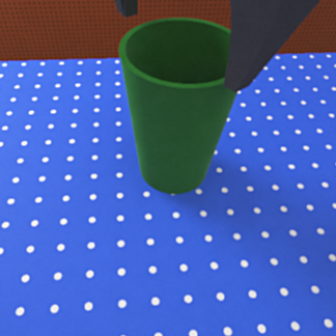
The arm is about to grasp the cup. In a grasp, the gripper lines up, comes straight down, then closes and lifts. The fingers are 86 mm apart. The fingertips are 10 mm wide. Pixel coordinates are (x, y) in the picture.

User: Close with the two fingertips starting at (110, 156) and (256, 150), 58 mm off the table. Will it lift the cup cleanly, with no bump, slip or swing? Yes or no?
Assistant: No
